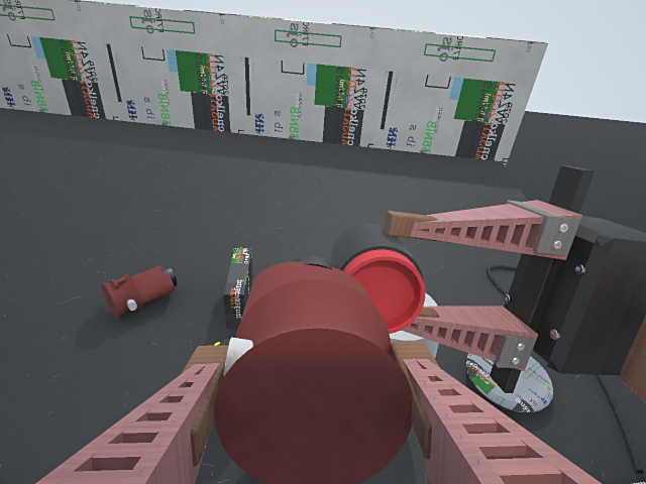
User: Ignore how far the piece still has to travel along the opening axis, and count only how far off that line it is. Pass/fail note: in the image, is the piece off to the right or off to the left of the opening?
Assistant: Off to the left
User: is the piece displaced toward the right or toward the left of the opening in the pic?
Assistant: toward the left
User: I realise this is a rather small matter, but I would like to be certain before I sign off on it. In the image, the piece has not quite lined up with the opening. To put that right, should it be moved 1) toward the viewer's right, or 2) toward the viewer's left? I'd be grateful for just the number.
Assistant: 1
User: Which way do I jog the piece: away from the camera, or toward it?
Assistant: away
